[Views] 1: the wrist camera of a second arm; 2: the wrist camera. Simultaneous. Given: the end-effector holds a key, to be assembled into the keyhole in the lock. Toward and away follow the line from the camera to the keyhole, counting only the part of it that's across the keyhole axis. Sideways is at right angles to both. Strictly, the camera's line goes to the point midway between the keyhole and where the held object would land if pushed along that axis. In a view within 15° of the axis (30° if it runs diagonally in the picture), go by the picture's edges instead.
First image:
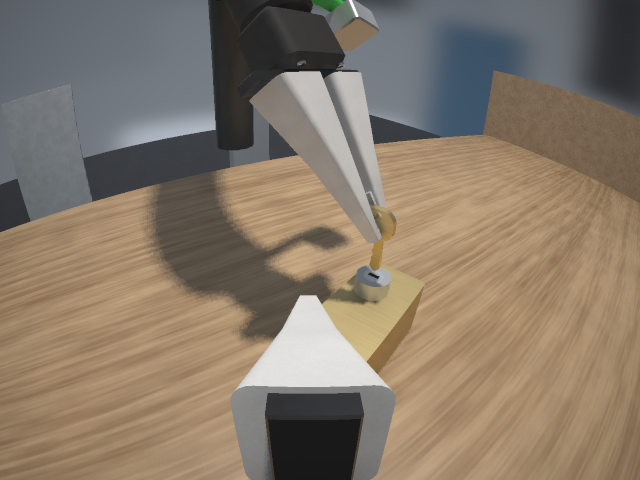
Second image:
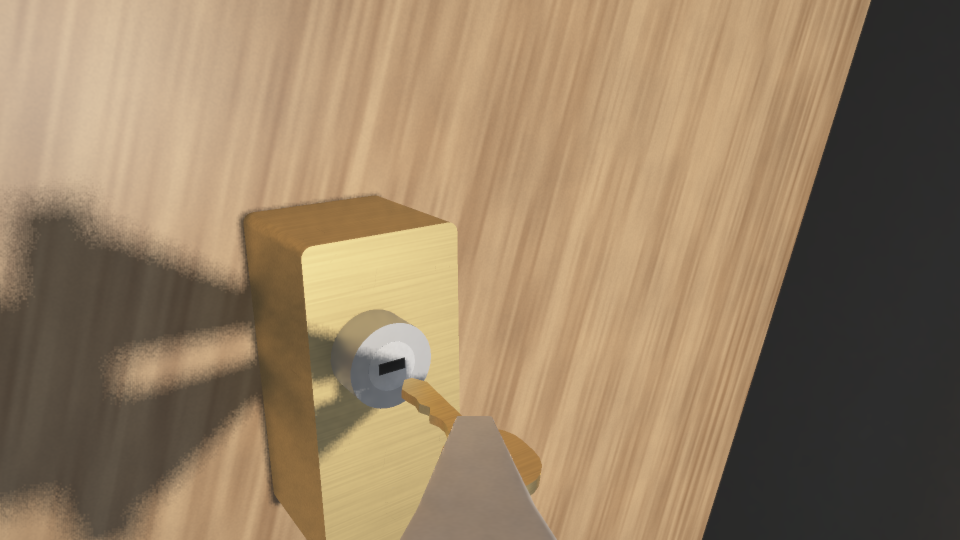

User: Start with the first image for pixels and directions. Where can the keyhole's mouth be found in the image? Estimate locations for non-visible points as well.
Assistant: [373, 275]
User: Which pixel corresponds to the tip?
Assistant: [374, 269]
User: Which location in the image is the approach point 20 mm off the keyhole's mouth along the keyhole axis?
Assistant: [378, 248]
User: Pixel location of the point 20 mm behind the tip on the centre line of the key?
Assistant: [377, 243]
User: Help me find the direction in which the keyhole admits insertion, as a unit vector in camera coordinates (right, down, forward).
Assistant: [-0.04, 0.84, 0.54]
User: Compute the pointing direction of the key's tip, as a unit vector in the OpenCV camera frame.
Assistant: [0.05, 0.78, 0.63]
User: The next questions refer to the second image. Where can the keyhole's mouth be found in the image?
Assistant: [392, 366]
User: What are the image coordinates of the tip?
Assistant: [407, 383]
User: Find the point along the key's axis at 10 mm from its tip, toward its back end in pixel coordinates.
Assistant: [429, 405]
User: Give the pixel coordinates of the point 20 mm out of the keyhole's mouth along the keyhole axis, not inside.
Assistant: [436, 398]
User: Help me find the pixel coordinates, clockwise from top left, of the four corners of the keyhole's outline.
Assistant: [378, 364], [405, 356], [405, 367], [379, 375]
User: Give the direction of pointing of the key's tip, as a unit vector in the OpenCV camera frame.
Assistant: [-0.58, -0.39, 0.72]
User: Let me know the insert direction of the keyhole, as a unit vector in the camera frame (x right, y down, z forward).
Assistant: [-0.59, -0.26, 0.77]
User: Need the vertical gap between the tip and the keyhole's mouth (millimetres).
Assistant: 6.3
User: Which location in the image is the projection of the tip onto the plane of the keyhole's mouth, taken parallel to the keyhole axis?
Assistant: [394, 373]
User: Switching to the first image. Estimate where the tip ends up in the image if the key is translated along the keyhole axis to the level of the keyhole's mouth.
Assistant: [373, 277]
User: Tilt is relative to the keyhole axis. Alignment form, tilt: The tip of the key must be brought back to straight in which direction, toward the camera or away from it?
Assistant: The tip must be brought back 8° toward the camera.
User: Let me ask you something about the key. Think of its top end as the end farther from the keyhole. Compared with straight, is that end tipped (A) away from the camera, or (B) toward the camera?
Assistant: B
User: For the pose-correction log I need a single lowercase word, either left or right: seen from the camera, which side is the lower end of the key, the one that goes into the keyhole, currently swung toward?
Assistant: right
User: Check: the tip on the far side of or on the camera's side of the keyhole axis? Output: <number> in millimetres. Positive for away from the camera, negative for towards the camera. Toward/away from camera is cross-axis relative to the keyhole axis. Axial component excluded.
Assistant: -2.2
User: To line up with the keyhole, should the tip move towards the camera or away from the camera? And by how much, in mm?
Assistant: 2.2 mm away
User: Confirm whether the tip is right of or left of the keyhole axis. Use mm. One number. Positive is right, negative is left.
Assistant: -0.2
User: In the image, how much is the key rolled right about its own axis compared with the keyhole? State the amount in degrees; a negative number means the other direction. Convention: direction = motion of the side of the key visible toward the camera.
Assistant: -1
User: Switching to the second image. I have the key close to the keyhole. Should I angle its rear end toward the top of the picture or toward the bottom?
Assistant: Top
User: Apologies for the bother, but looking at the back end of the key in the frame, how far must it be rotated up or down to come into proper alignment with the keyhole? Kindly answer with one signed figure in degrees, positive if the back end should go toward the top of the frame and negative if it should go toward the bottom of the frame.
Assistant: +6°
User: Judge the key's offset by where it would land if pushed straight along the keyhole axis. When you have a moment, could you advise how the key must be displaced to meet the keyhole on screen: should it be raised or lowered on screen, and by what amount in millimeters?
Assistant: Raised, 1.0 mm
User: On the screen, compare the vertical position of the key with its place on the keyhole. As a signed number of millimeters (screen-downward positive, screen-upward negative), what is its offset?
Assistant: +1.0 mm
